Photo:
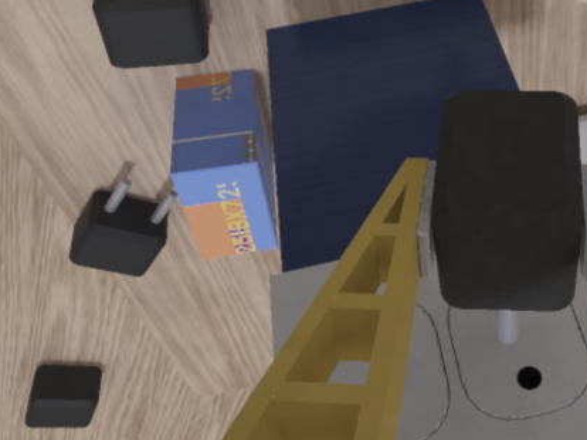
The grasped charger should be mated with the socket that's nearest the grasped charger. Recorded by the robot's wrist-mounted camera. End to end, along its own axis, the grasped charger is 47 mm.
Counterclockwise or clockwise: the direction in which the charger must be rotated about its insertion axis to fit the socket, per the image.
counterclockwise
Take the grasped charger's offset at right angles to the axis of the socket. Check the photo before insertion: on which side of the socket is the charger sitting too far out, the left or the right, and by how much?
The left, 1.5 mm
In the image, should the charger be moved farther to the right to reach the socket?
Yes
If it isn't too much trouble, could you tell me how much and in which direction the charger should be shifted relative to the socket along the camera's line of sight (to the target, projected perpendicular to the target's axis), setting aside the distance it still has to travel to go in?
3.6 mm toward the camera
